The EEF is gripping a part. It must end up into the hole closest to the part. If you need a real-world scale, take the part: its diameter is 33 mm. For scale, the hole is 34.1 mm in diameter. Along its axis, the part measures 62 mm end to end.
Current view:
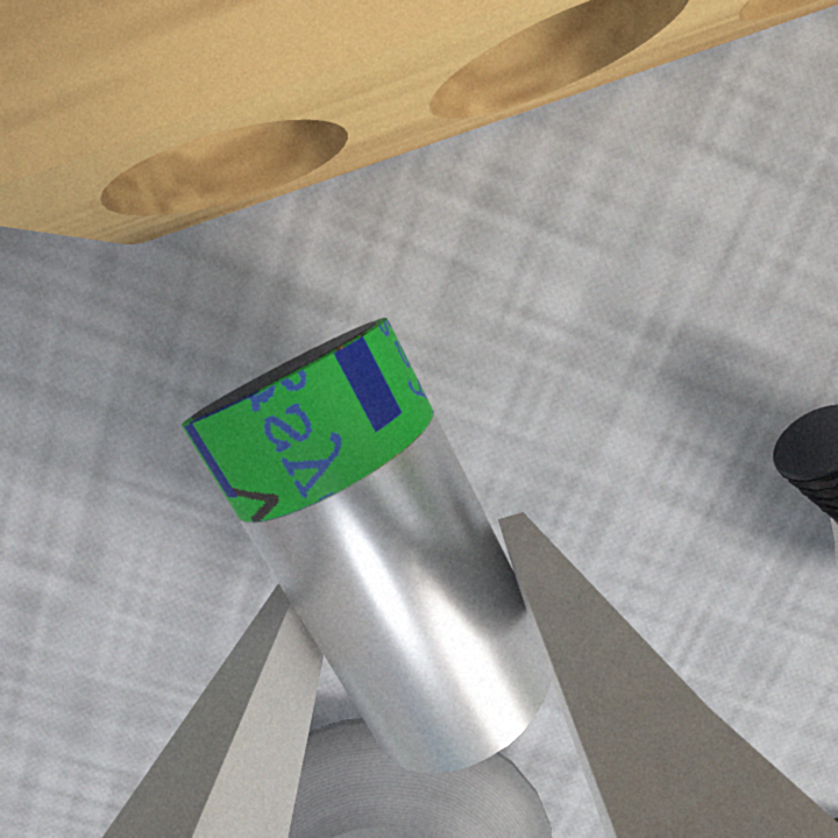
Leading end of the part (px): (285, 367)
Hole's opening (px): (231, 173)
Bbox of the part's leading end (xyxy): [179, 315, 386, 423]
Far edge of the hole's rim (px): (239, 200)
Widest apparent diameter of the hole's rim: 255 px
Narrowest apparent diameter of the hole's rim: 70 px
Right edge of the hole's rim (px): (347, 141)
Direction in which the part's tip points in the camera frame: [-0.44, -0.87, -0.23]
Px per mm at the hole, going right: 7.3
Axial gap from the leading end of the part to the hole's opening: 27.4 mm
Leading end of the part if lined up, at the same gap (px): (300, 360)
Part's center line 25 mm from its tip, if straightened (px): (343, 518)
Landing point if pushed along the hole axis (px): (213, 175)
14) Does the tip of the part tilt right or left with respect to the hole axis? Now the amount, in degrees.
Left, 8°
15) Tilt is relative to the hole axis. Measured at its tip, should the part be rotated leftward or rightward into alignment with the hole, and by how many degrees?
Rightward, 8°
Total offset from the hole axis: 2.9 mm
